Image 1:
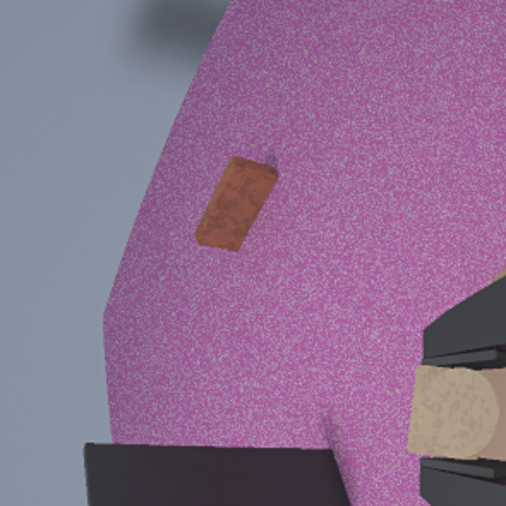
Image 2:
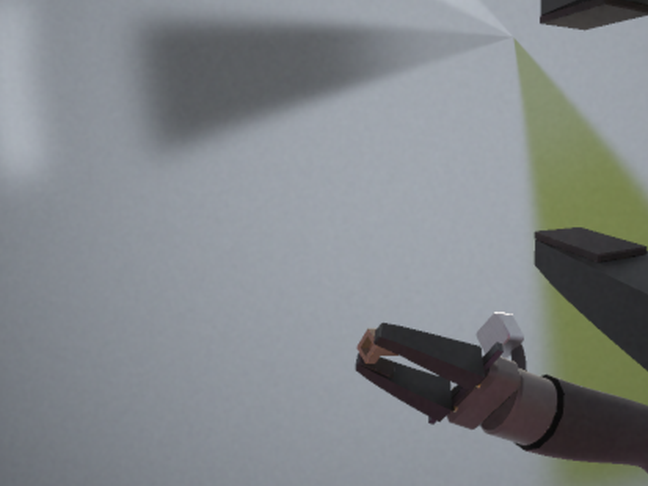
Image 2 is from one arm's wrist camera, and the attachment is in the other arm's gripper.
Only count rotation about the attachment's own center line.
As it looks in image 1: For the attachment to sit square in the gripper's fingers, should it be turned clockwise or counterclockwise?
Counterclockwise
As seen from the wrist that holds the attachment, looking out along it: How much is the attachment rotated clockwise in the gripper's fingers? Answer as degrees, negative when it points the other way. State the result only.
6
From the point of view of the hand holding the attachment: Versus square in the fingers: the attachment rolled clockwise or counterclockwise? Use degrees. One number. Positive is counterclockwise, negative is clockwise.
-6
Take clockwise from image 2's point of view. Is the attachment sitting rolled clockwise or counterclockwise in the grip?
Counterclockwise
